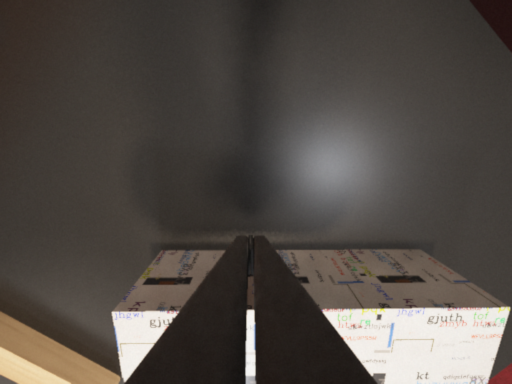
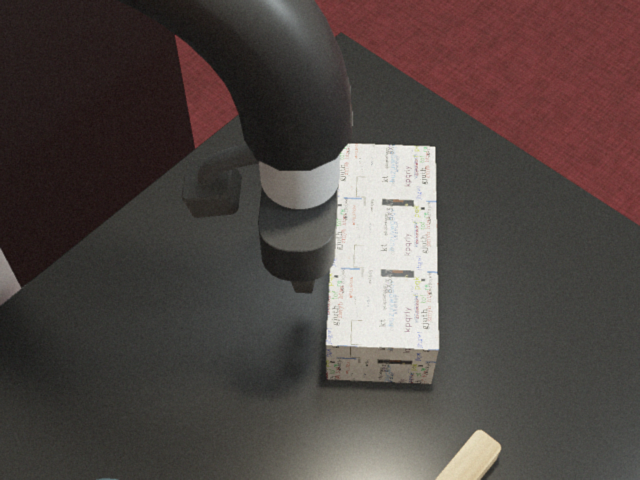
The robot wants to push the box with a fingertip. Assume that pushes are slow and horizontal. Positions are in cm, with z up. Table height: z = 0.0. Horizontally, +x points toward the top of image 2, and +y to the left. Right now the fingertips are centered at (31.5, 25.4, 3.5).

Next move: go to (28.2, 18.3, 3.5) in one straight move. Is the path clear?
No
